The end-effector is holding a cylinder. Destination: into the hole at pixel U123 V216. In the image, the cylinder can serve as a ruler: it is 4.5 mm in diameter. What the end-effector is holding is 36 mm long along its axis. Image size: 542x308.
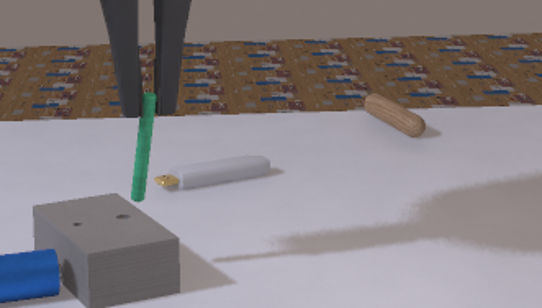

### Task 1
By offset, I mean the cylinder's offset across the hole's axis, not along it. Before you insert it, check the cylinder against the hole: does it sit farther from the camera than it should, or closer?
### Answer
Closer
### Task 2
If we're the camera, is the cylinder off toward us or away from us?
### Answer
toward us
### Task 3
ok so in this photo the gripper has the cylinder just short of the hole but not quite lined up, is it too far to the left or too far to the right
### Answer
too far to the right
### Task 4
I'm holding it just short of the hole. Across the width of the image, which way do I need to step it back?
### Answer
To the left.
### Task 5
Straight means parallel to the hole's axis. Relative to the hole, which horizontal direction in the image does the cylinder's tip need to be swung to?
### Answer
Right
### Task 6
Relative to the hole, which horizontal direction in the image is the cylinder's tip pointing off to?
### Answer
Left
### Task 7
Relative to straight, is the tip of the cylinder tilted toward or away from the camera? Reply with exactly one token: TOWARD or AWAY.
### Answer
AWAY
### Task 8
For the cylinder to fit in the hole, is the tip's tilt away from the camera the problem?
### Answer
Yes
